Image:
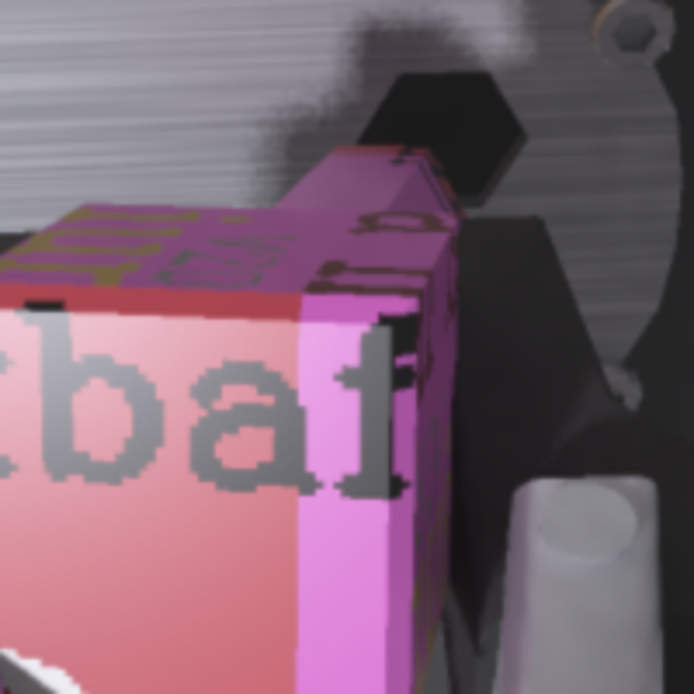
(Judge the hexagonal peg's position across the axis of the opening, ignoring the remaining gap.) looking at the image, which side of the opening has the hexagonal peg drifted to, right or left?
left
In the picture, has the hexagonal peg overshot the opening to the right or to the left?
It has overshot to the left.
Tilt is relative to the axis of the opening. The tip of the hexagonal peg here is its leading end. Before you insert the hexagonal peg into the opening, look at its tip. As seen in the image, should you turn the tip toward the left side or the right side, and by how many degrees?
The left side, 8 degrees
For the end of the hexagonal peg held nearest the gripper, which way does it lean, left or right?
left
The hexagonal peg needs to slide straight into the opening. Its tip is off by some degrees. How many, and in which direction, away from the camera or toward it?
20 degrees, away from the camera.
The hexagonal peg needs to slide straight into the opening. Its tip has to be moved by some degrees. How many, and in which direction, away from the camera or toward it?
20 degrees, toward the camera.
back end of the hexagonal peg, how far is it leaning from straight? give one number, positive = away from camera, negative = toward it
-20°
